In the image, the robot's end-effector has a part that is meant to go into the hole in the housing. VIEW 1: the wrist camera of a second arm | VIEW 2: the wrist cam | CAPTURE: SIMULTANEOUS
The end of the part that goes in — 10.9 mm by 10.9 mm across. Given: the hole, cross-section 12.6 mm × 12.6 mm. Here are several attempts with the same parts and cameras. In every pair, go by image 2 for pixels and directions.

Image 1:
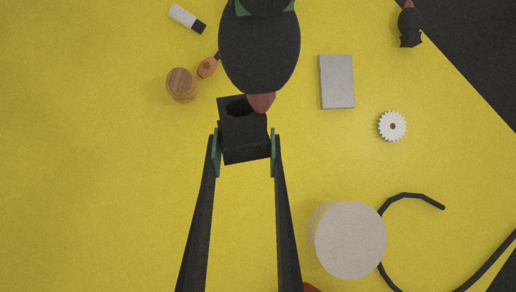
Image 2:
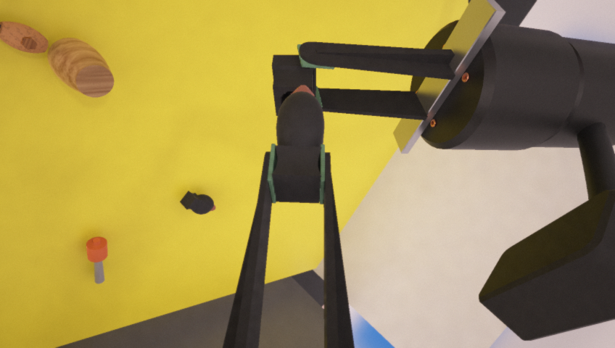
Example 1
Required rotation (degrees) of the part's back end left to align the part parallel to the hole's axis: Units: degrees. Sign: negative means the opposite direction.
0

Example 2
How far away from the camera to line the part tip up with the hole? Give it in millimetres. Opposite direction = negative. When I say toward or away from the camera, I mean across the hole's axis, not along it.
8.6

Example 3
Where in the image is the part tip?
(303, 89)

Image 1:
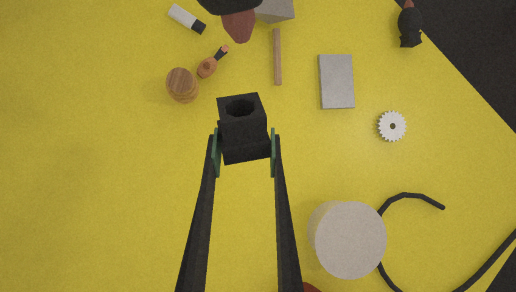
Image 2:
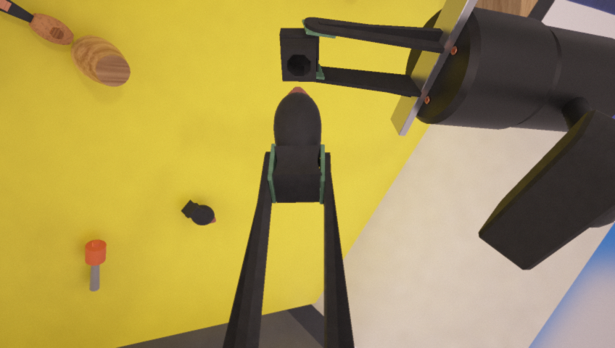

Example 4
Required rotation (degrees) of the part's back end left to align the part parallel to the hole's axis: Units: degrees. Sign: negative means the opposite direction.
3

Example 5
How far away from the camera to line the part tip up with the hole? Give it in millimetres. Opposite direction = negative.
3.1

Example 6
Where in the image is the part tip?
(297, 90)

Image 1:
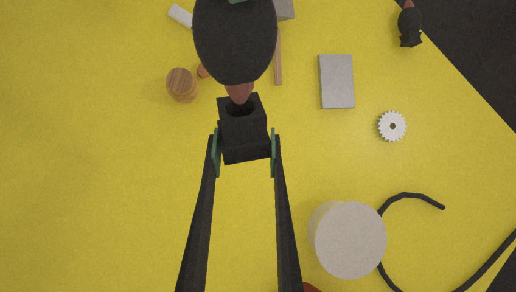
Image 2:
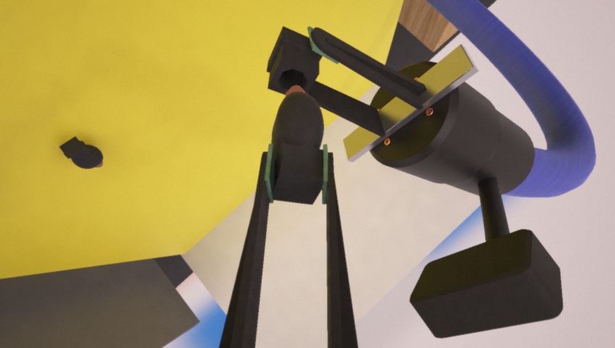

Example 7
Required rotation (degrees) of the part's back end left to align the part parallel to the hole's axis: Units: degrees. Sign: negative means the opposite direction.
3

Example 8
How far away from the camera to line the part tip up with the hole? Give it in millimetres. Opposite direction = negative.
-0.8

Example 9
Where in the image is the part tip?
(296, 89)
